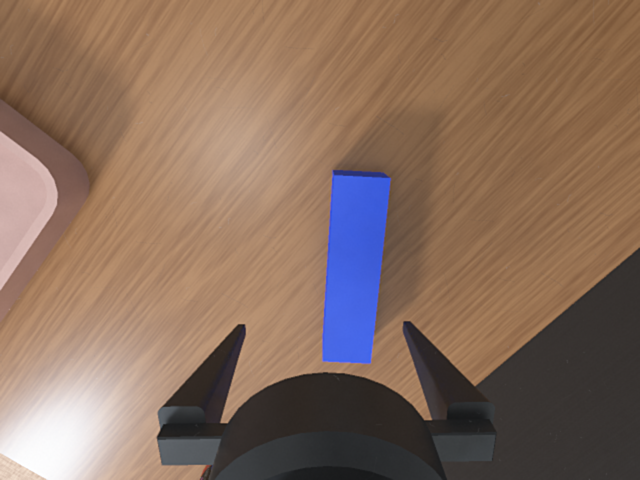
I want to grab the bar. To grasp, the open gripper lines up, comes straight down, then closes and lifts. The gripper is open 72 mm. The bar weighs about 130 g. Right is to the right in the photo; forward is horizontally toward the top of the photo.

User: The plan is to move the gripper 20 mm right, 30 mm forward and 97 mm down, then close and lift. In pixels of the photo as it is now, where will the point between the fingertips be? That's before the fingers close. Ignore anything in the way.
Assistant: (353, 213)

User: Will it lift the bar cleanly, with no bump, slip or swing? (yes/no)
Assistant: yes

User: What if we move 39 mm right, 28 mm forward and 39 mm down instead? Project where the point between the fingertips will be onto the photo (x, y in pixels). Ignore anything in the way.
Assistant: (395, 244)

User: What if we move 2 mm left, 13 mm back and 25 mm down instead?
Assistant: (320, 324)
